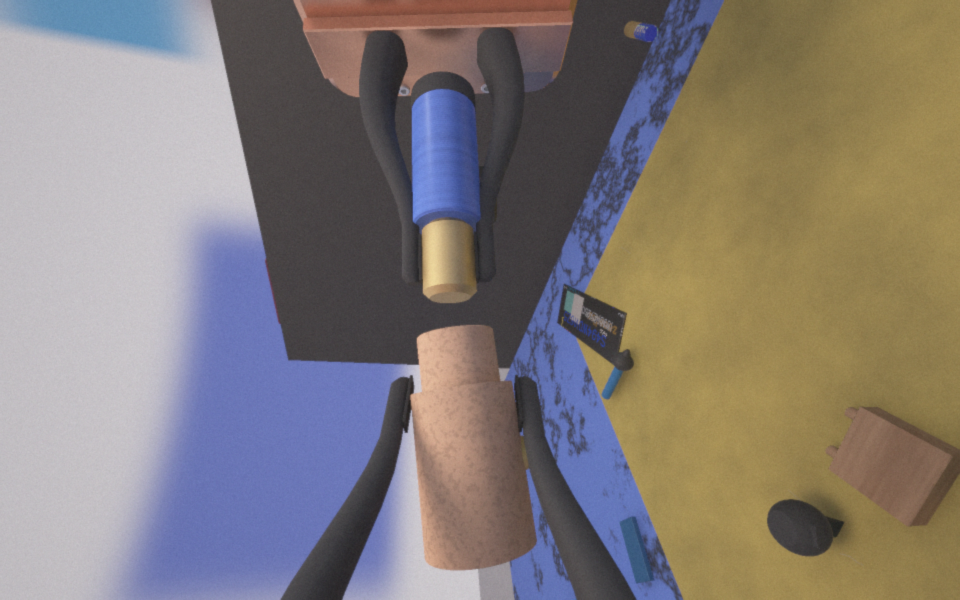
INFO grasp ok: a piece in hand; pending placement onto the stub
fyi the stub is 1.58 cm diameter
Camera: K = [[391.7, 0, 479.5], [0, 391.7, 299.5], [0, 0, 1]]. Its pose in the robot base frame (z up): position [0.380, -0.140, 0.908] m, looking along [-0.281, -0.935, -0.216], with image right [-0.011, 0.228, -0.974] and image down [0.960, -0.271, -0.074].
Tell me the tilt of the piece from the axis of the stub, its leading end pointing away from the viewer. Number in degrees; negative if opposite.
0
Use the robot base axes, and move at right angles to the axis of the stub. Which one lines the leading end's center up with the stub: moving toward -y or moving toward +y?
-y
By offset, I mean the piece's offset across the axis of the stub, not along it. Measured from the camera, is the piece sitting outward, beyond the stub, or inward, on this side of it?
Inward
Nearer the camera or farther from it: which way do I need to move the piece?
Farther from it.
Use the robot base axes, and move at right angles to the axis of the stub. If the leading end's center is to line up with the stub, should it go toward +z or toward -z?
+z
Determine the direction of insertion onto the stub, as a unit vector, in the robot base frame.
[-1.00, 0.00, 0.07]
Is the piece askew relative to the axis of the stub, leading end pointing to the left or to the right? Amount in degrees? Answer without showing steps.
5° left
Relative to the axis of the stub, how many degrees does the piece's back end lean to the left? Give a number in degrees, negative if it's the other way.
-5
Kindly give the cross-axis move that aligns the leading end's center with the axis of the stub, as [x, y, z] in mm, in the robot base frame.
[0.0, -1.9, 0.7]
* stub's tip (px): (450,297)
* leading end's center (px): (455,334)
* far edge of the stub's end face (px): (450,303)
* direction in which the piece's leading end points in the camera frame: [-0.14, -0.95, 0.27]
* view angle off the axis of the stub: 74°
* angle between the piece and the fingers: 37°
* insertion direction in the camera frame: [-0.05, -0.96, 0.27]
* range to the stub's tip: 11.5 cm
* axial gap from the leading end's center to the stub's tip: 11.2 mm
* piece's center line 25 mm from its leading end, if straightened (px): (458,427)
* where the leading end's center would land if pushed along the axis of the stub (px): (453,296)
